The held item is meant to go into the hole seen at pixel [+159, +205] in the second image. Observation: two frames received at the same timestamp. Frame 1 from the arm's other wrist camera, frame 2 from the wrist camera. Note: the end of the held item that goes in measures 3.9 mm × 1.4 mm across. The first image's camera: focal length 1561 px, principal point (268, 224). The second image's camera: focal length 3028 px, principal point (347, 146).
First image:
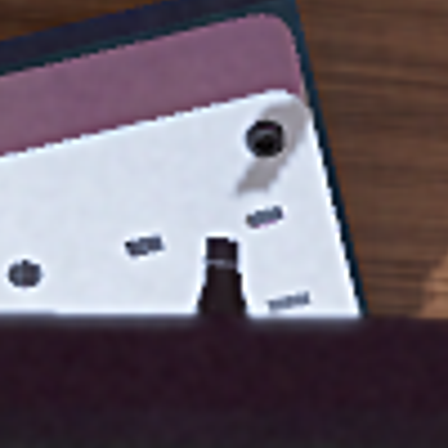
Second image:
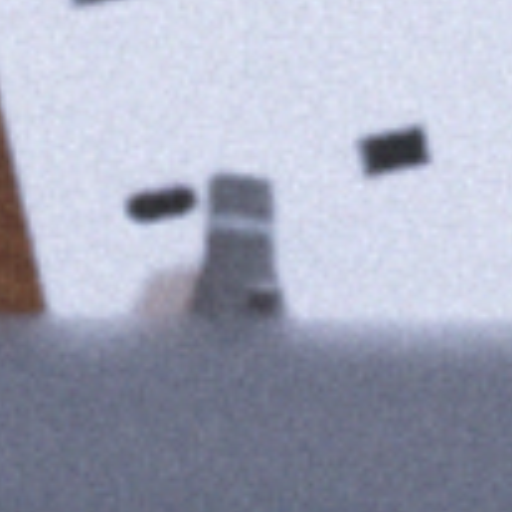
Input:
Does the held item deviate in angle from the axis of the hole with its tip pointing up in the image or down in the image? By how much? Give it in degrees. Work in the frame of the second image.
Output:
up, 19.6°
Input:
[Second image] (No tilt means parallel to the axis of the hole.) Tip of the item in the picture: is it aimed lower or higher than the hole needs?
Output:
higher
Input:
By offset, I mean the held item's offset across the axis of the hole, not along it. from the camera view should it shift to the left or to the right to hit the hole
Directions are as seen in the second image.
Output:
to the left
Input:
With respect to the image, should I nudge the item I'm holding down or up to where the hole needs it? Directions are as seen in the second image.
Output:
down
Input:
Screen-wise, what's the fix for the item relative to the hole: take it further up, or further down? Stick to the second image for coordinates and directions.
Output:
Take it further down on the screen.
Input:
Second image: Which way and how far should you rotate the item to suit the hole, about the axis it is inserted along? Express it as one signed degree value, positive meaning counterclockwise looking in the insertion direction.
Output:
+22.1°
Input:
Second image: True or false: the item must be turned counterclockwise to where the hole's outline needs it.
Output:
True
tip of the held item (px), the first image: (222, 243)
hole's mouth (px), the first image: (265, 217)
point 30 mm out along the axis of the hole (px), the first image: (298, 403)
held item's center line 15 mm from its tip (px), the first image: (222, 291)
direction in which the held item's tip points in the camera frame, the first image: [-0.03, -0.32, 0.95]
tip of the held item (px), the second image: (241, 184)
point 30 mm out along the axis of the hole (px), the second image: (83, 209)
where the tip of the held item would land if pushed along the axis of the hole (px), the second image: (245, 184)
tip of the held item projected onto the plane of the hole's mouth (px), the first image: (220, 228)
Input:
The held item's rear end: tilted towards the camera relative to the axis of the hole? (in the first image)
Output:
yes
